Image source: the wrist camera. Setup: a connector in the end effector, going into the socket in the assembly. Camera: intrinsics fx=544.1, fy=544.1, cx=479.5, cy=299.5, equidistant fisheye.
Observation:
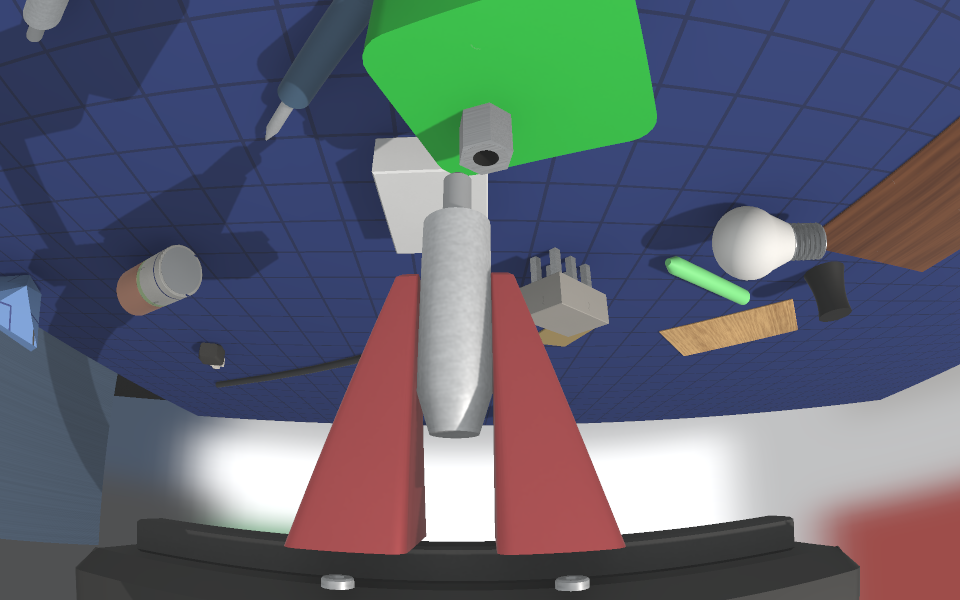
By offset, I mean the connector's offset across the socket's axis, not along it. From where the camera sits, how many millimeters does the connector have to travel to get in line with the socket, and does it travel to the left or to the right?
5.9 mm, to the right
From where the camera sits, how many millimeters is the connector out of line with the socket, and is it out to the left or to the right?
5.9 mm, to the left
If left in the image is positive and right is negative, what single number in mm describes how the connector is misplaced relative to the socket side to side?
+5.9 mm
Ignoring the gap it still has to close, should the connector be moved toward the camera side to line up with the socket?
No
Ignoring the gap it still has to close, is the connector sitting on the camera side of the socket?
Yes
